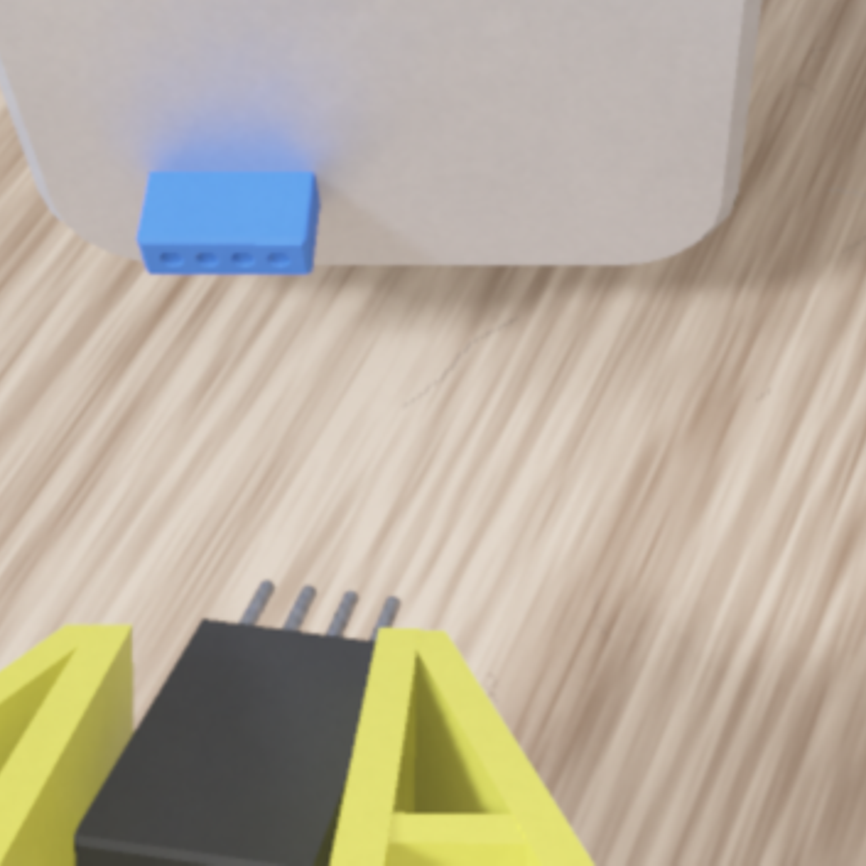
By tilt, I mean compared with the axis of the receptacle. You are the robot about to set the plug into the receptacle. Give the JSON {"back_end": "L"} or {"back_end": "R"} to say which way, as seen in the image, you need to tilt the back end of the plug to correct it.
{"back_end": "R"}

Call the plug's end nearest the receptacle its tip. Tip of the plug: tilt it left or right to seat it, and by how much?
Left by 13°

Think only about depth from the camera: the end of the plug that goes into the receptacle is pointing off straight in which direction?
Away from the camera

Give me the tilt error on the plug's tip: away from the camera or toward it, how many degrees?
Away from the camera, 33°

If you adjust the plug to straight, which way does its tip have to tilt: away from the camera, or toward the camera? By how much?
Toward the camera, 33 degrees

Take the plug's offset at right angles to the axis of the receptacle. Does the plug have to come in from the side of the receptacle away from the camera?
No

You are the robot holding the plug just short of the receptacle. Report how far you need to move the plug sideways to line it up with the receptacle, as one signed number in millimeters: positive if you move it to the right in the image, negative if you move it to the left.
-9.3 mm

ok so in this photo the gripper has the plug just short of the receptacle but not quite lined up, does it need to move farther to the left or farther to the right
farther to the left

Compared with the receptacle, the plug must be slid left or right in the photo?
Left
